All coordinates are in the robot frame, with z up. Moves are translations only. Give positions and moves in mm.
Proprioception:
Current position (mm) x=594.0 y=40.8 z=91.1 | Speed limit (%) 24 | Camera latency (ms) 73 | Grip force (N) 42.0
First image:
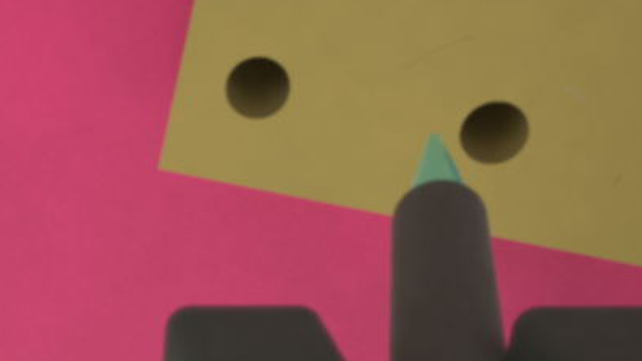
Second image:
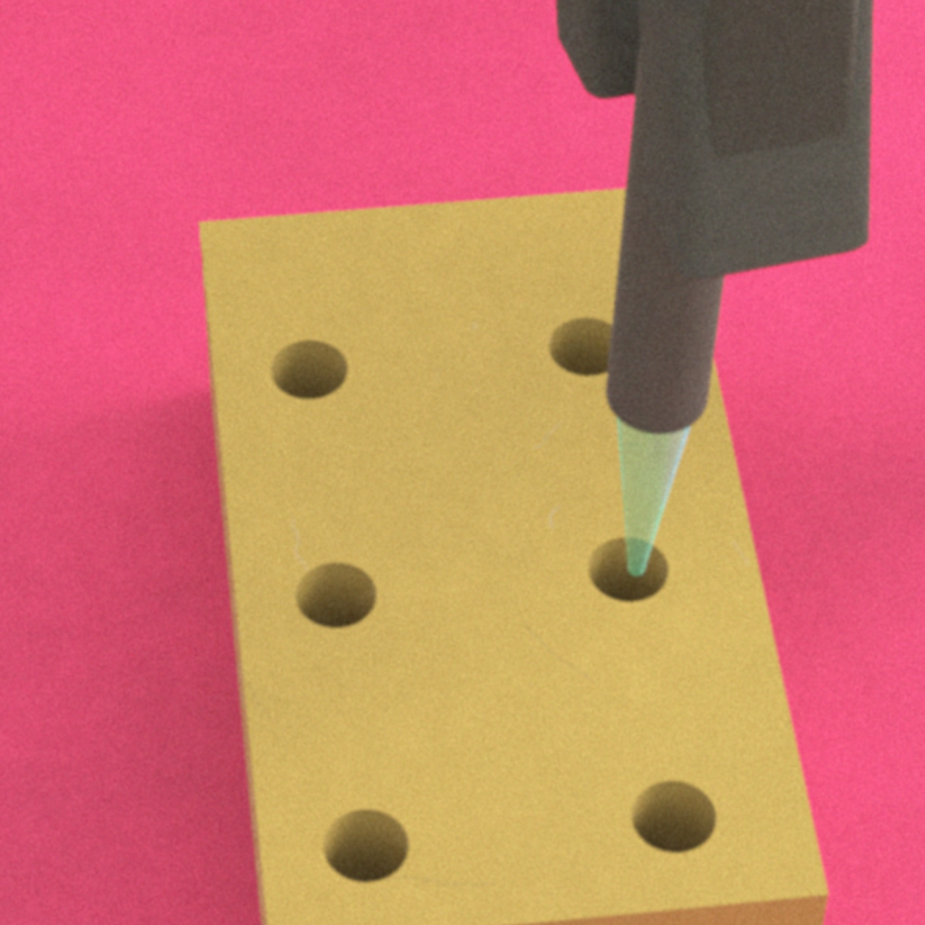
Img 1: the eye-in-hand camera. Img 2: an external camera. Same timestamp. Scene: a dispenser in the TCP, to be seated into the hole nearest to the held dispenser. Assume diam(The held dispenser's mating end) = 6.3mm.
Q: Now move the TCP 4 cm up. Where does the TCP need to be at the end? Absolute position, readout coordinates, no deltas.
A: x=594.0 y=40.8 z=131.1
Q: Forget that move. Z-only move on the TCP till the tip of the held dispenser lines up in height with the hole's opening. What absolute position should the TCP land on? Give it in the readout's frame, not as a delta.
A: x=594.0 y=40.8 z=81.4
